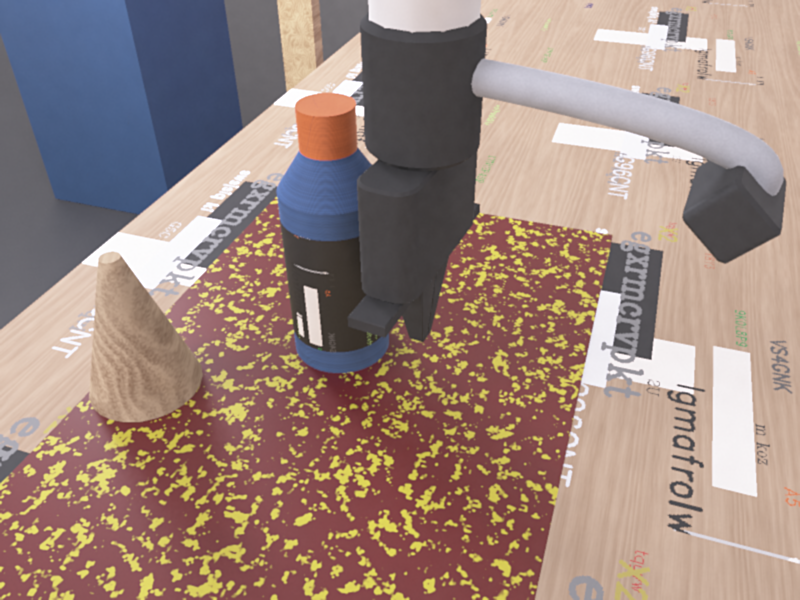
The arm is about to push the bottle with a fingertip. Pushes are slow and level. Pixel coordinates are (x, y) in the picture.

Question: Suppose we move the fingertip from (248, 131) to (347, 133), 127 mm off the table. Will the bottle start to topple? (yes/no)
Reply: yes

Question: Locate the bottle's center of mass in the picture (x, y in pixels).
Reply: (336, 254)
